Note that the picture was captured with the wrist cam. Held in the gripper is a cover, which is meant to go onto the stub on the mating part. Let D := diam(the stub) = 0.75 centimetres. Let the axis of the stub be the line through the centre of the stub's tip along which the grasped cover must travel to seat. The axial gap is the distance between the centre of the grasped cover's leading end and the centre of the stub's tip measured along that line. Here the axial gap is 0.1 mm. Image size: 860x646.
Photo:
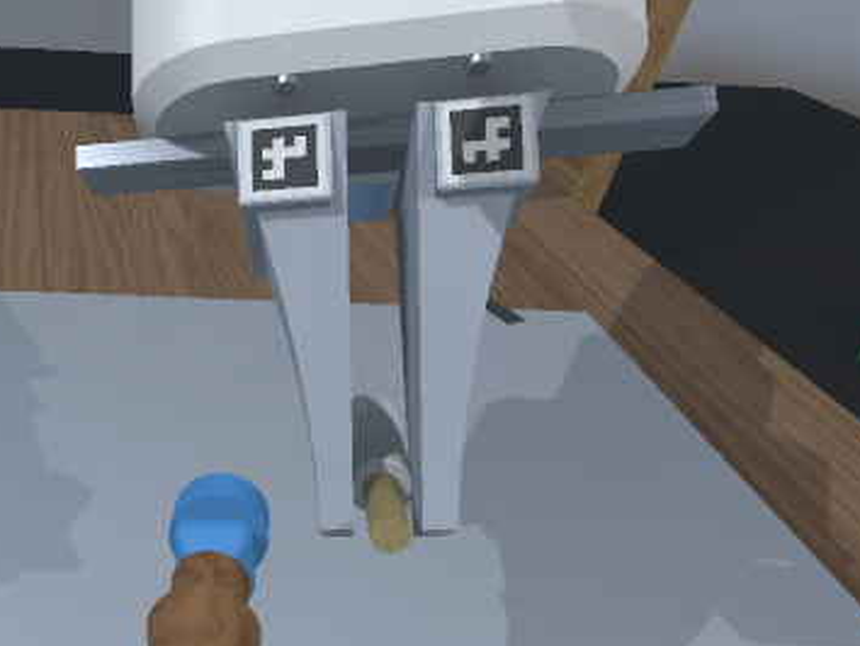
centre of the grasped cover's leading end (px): (221, 514)
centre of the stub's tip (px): (390, 536)
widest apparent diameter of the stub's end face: 42 px
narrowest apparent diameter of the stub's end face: 34 px
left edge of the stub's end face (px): (369, 536)
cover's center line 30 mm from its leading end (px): (206, 613)
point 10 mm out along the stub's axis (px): (396, 567)
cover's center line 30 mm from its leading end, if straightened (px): (206, 613)
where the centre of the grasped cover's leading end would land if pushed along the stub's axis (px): (221, 513)
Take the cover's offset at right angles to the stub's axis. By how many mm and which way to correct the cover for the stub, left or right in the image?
31 mm right
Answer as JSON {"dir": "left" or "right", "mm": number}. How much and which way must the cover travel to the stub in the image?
{"dir": "right", "mm": 31}
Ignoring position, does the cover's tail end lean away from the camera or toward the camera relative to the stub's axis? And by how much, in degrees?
0.0°
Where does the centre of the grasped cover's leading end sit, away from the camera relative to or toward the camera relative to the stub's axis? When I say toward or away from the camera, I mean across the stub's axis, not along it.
toward
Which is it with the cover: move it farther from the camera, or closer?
Move it farther from the camera, 5 mm.
